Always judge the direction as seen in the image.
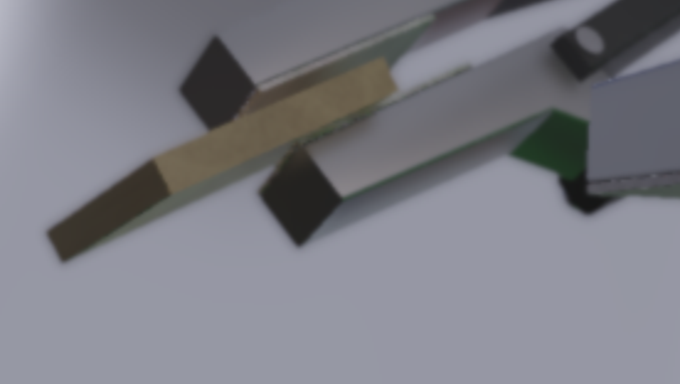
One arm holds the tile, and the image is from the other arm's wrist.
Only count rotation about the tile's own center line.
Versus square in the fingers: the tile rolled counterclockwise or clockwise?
Clockwise
